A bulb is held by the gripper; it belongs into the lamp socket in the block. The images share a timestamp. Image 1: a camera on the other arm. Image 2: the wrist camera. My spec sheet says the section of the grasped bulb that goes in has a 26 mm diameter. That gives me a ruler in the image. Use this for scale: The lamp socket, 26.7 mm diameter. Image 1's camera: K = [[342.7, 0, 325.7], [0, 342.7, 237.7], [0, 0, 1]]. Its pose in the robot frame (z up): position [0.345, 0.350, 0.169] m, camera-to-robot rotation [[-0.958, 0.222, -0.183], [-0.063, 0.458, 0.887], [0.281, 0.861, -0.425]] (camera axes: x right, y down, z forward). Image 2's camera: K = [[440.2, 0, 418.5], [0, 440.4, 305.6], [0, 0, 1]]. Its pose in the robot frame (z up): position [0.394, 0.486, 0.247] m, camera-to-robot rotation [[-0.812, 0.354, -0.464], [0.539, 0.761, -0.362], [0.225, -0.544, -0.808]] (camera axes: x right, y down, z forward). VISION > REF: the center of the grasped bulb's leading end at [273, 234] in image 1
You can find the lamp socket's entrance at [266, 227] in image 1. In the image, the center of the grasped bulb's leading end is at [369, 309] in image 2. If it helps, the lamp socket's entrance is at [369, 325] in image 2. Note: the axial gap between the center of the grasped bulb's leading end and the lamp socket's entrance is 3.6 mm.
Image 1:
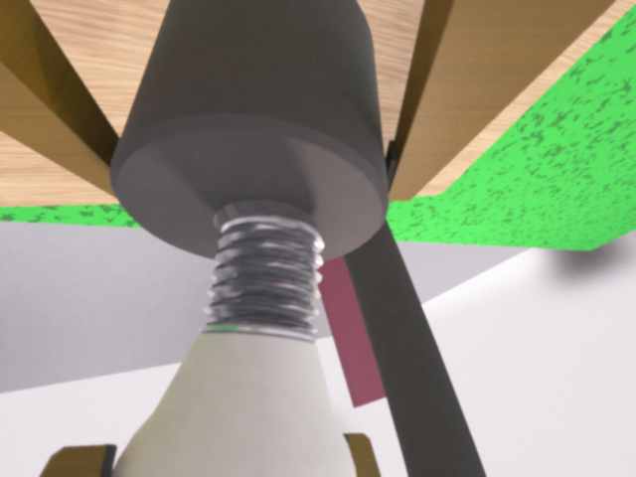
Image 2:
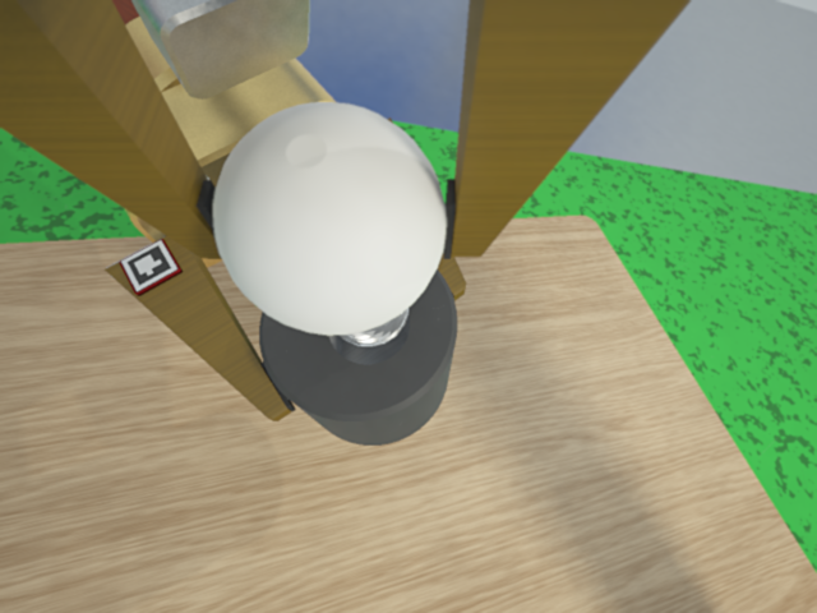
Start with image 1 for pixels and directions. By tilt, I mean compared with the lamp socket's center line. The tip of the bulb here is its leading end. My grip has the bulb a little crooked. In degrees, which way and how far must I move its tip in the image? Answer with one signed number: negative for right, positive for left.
3°
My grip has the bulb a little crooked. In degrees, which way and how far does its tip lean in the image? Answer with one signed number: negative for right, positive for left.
-3°
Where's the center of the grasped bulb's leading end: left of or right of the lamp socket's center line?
right
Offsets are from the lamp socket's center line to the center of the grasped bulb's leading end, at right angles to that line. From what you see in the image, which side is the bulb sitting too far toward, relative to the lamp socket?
The right
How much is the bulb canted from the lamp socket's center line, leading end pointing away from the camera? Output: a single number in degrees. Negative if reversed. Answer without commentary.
-5
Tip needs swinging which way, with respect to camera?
Away from the camera.
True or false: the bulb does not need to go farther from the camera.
False
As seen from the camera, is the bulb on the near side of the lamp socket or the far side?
near
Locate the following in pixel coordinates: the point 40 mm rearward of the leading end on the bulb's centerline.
[249, 412]
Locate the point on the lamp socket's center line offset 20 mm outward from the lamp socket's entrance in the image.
[260, 302]
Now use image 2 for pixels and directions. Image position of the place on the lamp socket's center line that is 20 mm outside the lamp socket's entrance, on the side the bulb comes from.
[361, 298]
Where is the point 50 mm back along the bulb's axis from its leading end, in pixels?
[339, 235]
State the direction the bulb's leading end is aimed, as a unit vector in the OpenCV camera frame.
[0.02, 0.33, 0.94]
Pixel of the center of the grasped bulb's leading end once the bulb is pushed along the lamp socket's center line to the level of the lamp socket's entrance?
[370, 314]
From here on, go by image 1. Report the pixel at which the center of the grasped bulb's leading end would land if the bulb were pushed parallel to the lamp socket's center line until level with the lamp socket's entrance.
[274, 222]
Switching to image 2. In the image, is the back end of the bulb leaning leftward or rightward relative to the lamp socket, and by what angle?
Leftward, 2°
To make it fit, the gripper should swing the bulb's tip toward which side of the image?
Left
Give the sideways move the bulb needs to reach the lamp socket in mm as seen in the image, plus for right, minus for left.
-1.3 mm
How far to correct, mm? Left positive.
1.3 mm
